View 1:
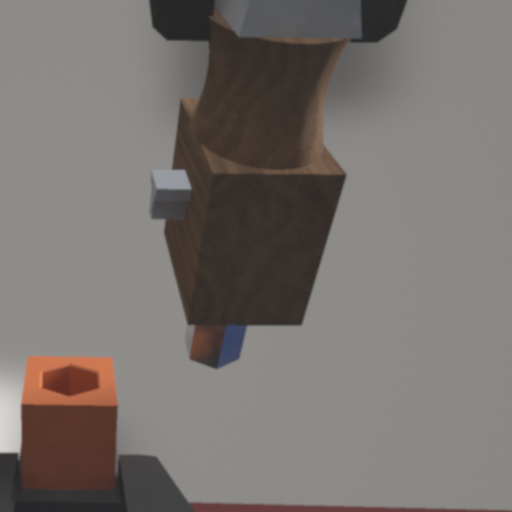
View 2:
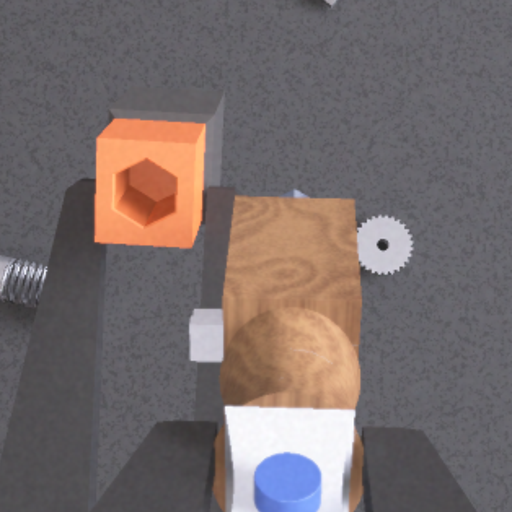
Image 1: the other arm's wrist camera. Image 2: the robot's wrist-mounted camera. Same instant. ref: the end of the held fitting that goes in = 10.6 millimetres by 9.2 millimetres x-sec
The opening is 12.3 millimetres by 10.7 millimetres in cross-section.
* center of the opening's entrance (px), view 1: (69, 379)
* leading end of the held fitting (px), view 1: (211, 350)
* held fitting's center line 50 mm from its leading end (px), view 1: (264, 83)
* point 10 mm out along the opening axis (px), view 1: (70, 331)
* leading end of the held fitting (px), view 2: (293, 215)
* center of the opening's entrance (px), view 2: (144, 193)
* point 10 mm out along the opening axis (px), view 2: (136, 209)
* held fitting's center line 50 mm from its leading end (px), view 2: (289, 420)
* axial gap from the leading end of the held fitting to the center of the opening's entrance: 6.6 mm
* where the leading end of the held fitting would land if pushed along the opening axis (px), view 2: (294, 204)
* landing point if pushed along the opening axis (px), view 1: (207, 382)
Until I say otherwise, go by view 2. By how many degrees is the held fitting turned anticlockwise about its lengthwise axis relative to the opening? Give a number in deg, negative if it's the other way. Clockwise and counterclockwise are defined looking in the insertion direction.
1.9
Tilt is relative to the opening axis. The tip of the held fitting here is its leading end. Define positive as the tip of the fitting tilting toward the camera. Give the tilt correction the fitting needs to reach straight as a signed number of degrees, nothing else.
-14.9
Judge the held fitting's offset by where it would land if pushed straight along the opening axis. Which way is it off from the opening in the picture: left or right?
Right
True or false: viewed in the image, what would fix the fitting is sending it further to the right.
False
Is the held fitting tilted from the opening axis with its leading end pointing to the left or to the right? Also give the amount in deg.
left, 4.2 degrees
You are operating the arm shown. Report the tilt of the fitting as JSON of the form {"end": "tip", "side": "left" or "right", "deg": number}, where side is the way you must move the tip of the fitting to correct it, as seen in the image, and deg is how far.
{"end": "tip", "side": "right", "deg": 4.2}
